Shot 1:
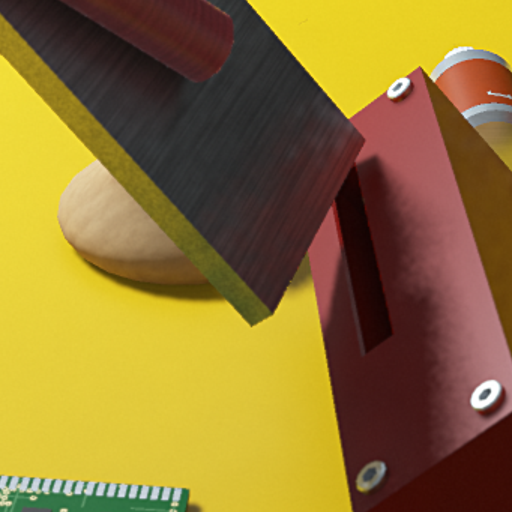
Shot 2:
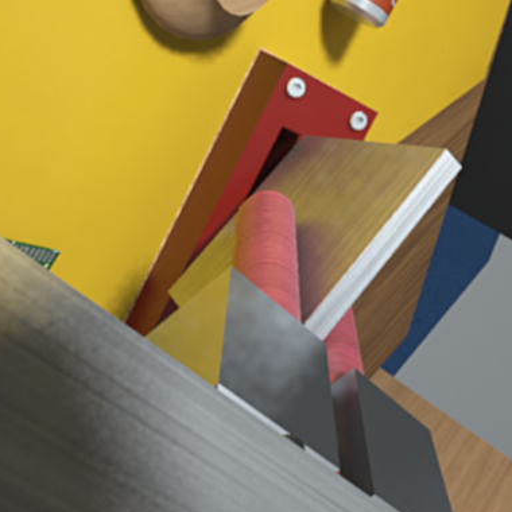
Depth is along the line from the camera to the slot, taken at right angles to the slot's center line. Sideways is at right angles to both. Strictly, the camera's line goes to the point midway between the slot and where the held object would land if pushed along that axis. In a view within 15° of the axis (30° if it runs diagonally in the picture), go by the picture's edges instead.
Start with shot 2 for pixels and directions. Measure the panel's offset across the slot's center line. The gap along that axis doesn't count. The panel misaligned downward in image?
No
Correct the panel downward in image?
Yes
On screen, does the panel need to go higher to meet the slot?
No
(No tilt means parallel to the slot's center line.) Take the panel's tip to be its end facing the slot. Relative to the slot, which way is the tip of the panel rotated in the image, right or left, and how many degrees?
Left, 5 degrees
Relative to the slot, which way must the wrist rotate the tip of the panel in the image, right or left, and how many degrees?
Right, 5 degrees
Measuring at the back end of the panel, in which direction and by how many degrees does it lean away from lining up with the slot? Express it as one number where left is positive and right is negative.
-5°
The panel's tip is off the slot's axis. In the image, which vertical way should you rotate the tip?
Up
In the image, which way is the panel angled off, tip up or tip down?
Tip down
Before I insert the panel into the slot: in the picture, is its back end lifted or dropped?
Lifted
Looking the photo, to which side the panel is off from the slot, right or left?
Left
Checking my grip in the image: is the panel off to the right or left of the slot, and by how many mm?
Left, 2.1 mm
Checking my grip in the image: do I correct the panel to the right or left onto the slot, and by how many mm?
Right, 2.1 mm
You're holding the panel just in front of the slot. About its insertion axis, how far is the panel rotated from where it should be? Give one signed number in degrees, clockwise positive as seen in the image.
+19°
